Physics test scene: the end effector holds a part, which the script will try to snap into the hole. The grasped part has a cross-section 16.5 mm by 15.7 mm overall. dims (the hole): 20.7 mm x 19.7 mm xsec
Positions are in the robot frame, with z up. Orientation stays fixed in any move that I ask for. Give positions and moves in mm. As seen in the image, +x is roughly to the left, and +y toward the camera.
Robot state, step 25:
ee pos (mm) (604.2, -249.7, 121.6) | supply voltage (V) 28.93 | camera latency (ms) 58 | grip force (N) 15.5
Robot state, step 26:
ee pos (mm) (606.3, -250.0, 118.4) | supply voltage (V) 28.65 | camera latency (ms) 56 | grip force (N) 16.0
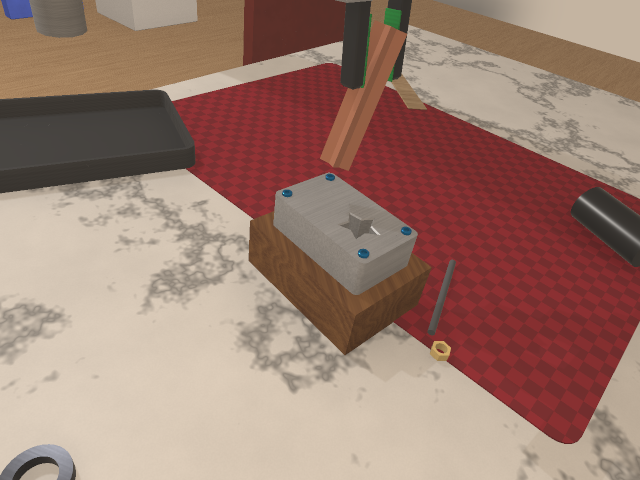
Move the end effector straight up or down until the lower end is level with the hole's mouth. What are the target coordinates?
(606.3, -250.0, 94.0)
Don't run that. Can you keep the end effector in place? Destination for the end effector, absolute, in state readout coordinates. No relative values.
(606.3, -250.0, 118.4)
